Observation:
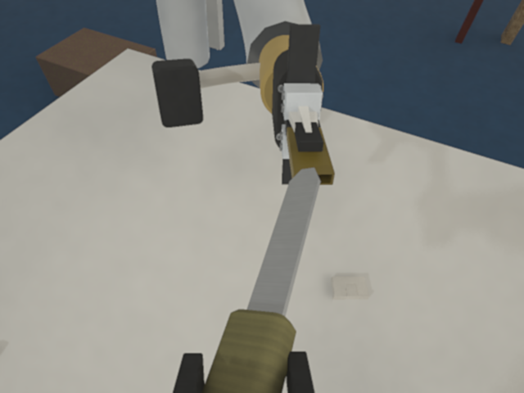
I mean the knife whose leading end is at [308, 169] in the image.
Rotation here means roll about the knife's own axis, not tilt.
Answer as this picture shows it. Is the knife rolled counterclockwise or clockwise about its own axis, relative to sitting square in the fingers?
counterclockwise

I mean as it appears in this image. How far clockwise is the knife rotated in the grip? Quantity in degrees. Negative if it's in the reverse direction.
-29

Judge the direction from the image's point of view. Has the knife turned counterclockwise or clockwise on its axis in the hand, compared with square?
counterclockwise

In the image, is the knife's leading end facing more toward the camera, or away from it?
away

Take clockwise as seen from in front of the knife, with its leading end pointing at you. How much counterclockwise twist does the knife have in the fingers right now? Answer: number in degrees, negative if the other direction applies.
-29
